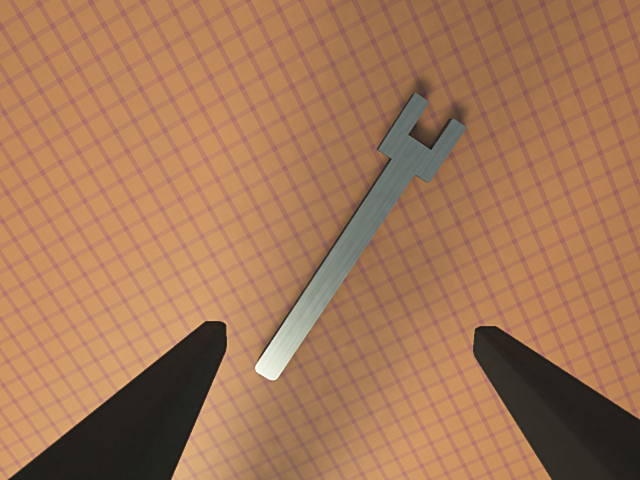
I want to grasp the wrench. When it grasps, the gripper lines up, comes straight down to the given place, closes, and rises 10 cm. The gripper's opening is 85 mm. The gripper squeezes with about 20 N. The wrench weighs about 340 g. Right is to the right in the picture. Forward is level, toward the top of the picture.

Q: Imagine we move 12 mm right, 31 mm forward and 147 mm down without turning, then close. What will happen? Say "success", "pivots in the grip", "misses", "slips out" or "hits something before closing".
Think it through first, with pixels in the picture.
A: Open fingertips: [290, 196] and [422, 198]
Their height above the table: 6 mm
Way in: clear.
The fingers overlap it by 5 mm from their tips.
Width at the pads: 24 mm
Once gripped, the pads press on it about 20° from head-on.
Weight: about 340 g
Center of mass: [354, 237], 32 mm horizontally from the middle of where it's gripped
That's more twist than the pads can resist.
Answer: pivots in the grip

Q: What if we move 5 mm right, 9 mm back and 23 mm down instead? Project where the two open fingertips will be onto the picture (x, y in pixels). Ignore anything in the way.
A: [251, 333] and [464, 337]

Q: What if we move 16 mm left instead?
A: [179, 336] and [425, 340]
